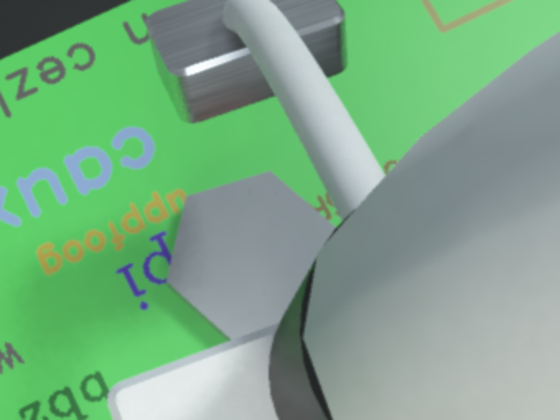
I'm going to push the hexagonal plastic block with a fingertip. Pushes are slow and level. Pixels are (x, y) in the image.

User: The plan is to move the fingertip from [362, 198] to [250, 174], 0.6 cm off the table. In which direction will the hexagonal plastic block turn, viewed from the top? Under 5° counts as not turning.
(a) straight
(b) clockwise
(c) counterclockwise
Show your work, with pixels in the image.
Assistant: In the image, it goes mostly left.
The center of mass is at [251, 257].
The push's line passes above the center of mass.
Pushing left, above the center of mass, turns it counterclockwise.
Answer: c
